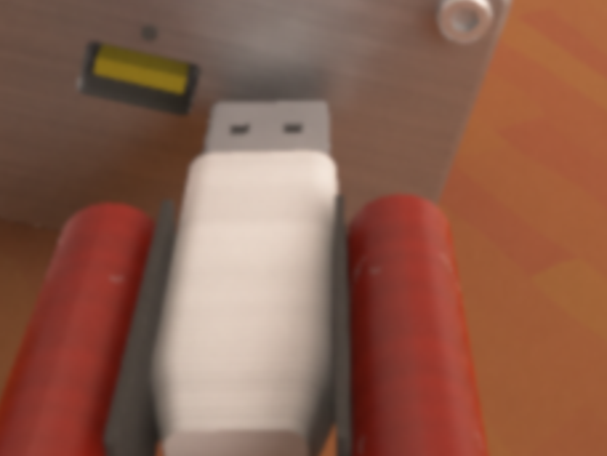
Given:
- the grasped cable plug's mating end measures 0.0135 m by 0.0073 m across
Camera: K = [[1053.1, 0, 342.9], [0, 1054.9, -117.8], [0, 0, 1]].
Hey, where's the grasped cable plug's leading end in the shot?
x=271, y=126

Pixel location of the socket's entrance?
x=139, y=79

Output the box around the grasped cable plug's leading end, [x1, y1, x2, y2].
[211, 99, 329, 152]

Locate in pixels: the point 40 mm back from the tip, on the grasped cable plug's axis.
x=240, y=431

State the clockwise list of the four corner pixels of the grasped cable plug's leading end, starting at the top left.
x=211, y=102, x=327, y=99, x=329, y=149, x=216, y=152

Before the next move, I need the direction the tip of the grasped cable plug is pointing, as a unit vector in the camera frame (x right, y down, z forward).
[0.00, -0.43, 0.90]

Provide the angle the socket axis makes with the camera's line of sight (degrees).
34°

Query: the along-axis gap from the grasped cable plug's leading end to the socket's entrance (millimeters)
4 mm

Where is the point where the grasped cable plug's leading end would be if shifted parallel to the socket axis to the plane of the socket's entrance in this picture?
x=273, y=107

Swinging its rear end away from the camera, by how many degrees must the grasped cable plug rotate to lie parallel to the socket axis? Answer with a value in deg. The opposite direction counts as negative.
-3

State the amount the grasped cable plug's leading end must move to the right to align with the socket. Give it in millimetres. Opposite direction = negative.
-16

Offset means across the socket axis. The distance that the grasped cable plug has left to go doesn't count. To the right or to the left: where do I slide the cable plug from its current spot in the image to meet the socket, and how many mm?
To the left, 16 mm

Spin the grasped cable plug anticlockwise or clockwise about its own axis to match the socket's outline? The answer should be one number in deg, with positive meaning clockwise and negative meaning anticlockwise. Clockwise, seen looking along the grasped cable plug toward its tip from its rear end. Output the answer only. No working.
17

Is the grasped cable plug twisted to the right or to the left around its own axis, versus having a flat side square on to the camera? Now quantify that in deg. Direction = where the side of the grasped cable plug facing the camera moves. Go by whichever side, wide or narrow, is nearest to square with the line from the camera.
Left, 8°
